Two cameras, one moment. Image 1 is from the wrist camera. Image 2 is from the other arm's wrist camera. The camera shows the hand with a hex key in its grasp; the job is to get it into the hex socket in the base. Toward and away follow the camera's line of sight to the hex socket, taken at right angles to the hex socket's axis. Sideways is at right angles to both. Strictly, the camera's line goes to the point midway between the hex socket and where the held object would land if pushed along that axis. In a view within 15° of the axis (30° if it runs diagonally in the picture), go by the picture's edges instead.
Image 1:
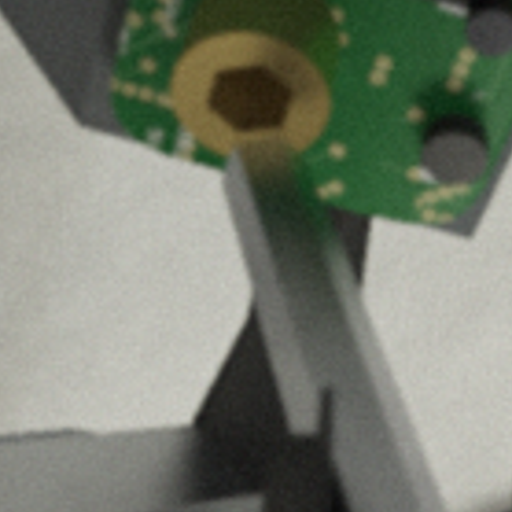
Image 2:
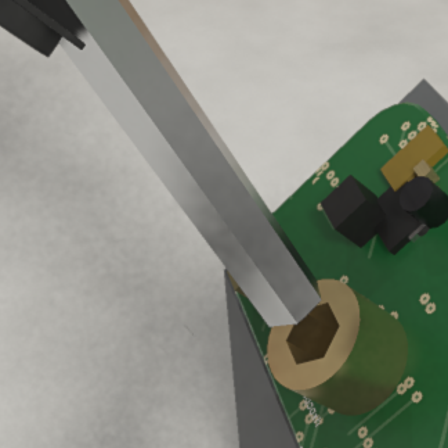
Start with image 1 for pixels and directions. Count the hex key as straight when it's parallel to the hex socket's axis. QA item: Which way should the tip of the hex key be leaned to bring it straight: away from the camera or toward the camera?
The tip should be leaned 12° toward the camera.
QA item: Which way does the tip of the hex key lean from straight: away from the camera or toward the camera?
The tip leans 12° away from the camera.
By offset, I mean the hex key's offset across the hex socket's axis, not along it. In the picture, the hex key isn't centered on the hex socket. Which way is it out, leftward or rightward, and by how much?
Rightward, 3.0 mm
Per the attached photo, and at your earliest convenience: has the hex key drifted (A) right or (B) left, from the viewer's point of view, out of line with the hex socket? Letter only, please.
A
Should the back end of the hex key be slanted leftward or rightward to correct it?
It should be slanted leftward.
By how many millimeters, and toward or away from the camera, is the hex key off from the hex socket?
2.0 mm away from the camera.
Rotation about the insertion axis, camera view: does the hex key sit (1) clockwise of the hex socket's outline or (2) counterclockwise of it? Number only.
1
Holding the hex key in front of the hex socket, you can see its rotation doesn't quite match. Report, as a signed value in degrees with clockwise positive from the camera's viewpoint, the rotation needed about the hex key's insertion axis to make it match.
-5 degrees
